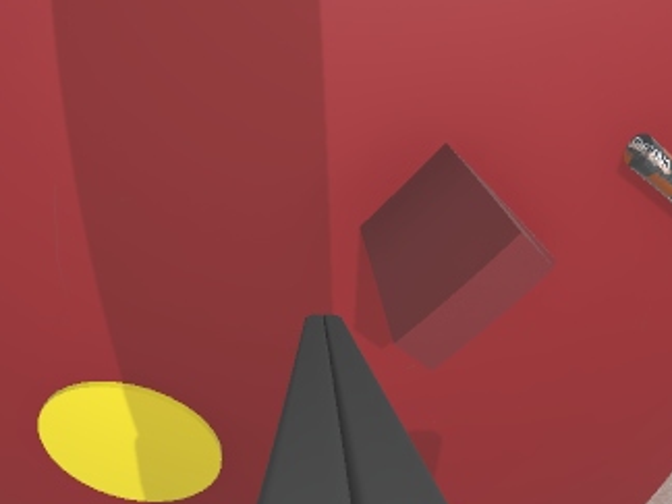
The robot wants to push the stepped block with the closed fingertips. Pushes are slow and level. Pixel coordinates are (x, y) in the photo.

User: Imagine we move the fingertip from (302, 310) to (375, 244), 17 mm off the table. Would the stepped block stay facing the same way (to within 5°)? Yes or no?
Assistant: No
